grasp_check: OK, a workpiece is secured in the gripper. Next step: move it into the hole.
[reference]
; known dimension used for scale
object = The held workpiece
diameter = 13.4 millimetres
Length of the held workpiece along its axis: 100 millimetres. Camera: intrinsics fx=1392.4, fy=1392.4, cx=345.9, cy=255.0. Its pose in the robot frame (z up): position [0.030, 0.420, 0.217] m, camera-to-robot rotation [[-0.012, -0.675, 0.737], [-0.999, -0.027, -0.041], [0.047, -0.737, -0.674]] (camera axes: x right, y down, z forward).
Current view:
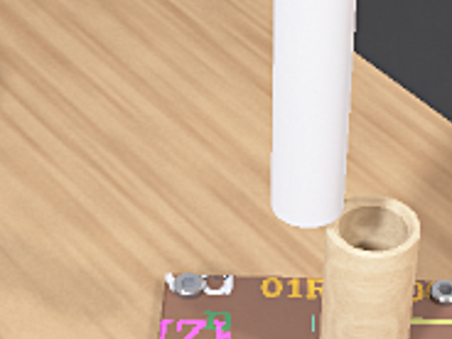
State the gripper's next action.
Move the workpiece 13 mm to the right and 9 mm further from the camera. Then push it straight in.
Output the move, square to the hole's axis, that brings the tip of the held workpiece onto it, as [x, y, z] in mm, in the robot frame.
[8.1, -13.1, 0.0]
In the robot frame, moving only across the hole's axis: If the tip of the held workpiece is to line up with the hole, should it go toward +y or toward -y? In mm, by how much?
-y, 13 mm
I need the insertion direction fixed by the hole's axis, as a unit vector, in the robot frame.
[0.00, 0.00, -1.00]
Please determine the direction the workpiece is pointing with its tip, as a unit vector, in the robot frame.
[0.00, 0.00, -1.00]
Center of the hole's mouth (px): (373,223)
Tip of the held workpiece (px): (307,203)
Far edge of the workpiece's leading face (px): (309,180)
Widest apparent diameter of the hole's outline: 70 px
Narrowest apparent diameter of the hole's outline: 46 px
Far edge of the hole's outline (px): (374,201)
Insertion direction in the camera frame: [-0.05, 0.74, 0.67]
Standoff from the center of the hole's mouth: 12 mm
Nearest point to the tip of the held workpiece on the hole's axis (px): (376,177)
